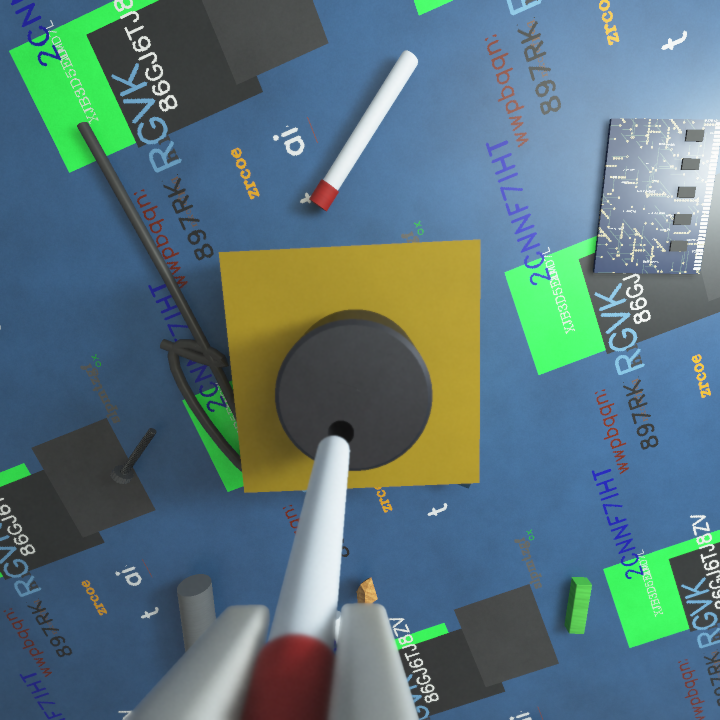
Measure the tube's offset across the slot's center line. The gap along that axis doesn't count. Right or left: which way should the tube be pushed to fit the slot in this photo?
It should be pushed to the right.

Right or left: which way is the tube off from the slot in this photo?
It's off to the left.

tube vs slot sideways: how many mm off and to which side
2 mm, left

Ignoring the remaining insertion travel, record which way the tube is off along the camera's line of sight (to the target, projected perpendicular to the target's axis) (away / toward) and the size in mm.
Toward, 8 mm

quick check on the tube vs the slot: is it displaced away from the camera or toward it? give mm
toward the camera, 8 mm
